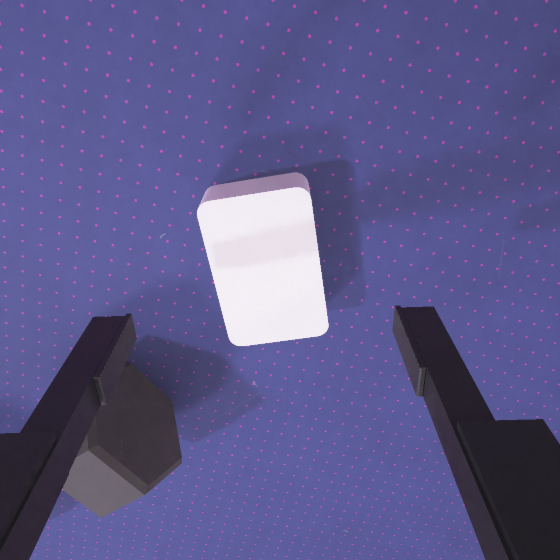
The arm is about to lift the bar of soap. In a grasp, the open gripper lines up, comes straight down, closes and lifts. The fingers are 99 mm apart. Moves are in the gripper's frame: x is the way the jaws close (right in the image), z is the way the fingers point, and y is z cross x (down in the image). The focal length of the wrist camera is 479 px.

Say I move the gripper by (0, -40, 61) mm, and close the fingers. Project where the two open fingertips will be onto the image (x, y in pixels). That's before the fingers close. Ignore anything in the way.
(154, 177) and (371, 169)

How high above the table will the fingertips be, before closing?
5 mm

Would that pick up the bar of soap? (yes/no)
no
